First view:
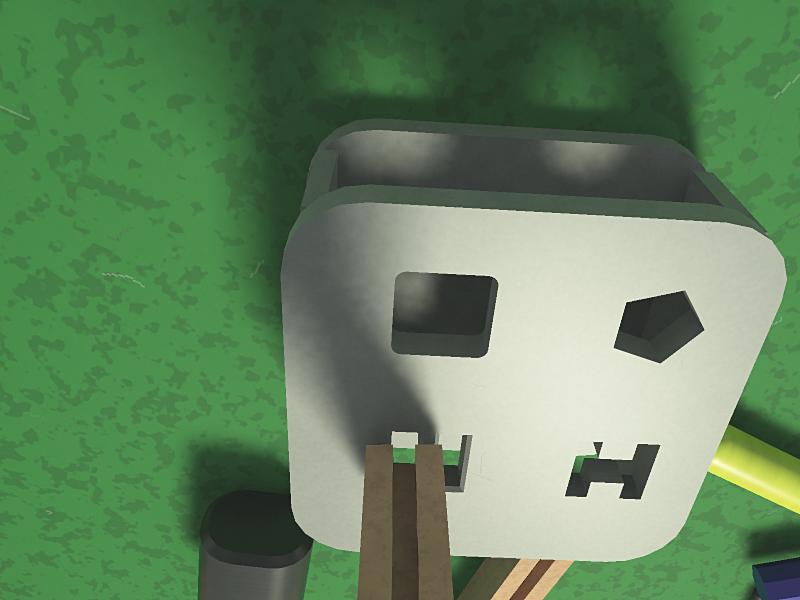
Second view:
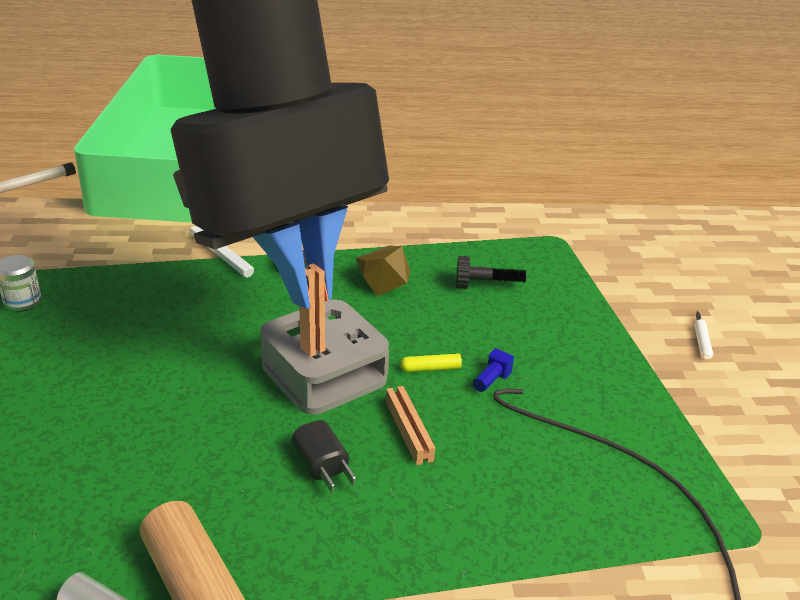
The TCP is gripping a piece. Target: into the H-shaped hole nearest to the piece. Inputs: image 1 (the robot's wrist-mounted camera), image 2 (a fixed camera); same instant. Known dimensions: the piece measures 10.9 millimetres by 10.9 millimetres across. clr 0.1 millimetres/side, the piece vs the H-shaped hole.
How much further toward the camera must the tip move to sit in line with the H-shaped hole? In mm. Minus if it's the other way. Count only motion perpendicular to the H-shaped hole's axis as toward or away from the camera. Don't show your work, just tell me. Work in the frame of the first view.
-1
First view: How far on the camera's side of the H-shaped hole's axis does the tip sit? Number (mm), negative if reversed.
1
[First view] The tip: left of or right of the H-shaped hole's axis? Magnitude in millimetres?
3 mm left
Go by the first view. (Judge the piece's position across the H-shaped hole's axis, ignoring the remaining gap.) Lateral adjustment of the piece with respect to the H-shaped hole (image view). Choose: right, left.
Right
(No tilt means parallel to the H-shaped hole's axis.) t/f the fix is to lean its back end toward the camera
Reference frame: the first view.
false
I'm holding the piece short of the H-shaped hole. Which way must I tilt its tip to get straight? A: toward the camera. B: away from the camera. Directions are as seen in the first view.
A
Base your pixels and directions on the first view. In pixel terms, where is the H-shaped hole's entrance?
[426, 463]
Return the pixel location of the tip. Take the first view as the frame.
[404, 471]
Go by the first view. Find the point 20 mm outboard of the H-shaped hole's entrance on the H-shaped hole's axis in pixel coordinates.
[430, 582]
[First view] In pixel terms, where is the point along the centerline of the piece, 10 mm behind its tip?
[404, 526]
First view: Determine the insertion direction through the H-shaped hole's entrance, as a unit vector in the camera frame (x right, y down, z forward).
[0.00, -0.55, 0.83]
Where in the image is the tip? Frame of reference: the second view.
[312, 349]
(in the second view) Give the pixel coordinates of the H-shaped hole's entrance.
[317, 350]
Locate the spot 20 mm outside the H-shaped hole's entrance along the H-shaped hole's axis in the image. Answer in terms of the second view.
[317, 324]
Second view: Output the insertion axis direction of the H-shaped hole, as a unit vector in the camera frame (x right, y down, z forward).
[-0.05, 0.82, 0.57]
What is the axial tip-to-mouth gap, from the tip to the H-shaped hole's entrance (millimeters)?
2
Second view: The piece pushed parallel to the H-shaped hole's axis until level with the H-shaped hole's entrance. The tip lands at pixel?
[312, 352]
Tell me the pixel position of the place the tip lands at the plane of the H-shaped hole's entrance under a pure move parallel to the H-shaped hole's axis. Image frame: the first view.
[404, 460]
